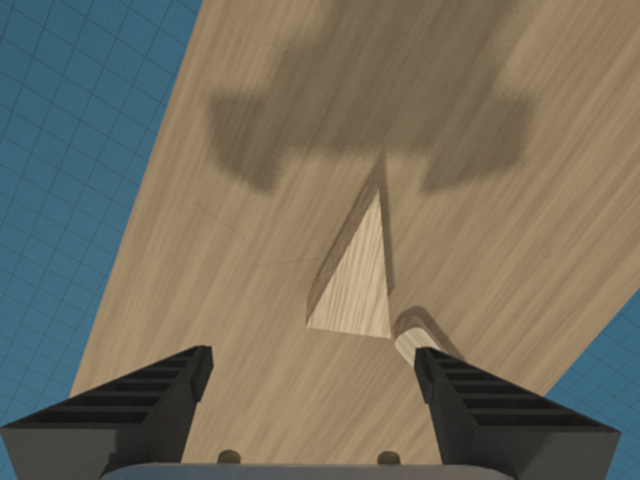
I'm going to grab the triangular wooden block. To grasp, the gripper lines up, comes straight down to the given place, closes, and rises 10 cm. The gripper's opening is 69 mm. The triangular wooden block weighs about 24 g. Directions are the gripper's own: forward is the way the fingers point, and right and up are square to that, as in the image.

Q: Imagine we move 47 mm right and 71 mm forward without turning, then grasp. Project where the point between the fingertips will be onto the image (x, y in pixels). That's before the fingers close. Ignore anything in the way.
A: (408, 269)

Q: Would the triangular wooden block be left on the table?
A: Yes
